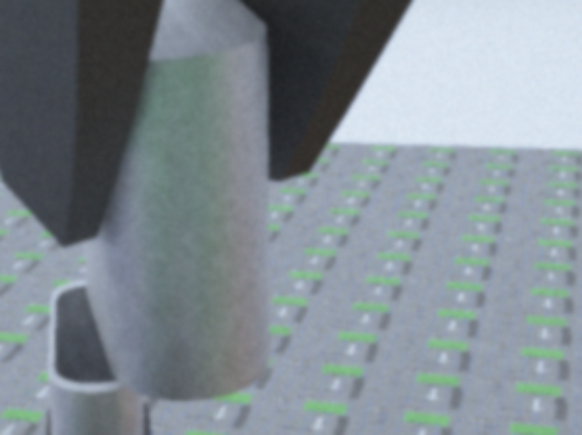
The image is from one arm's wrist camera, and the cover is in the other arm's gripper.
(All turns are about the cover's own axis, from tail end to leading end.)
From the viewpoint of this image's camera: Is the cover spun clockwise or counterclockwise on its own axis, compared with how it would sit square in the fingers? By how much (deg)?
clockwise, 22 degrees
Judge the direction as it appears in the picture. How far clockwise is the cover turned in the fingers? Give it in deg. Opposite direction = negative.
22
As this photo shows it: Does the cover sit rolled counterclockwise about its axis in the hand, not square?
no
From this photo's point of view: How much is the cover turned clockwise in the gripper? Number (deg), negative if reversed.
22
